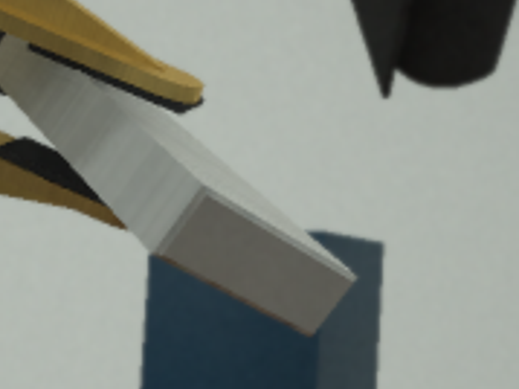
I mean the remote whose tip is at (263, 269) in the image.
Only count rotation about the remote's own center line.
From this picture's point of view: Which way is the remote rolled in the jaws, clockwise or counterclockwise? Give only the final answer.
clockwise
